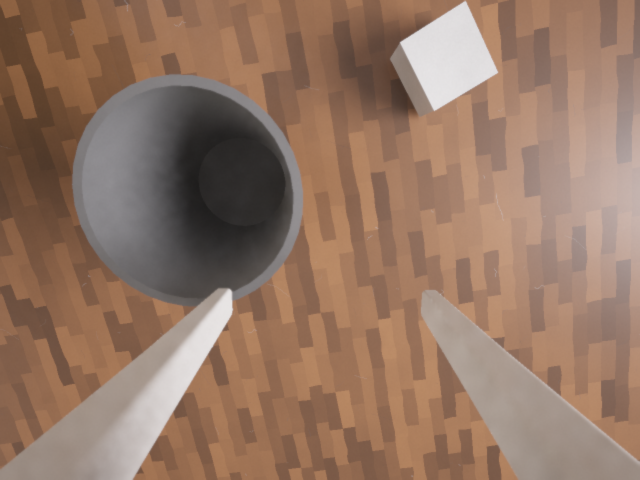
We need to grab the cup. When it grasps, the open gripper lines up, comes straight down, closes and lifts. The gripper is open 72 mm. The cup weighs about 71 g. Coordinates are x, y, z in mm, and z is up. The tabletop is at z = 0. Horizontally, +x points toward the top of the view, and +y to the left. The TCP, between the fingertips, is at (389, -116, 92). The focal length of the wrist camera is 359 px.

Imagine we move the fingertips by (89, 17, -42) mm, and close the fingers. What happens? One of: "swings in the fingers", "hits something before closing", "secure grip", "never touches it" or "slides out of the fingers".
never touches it

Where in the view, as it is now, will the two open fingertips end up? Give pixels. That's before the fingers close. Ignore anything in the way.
(207, 74) and (370, 73)

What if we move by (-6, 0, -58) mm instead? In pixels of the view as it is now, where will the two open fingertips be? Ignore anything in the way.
(259, 270) and (393, 271)

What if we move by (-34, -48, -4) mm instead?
(355, 375) and (533, 377)
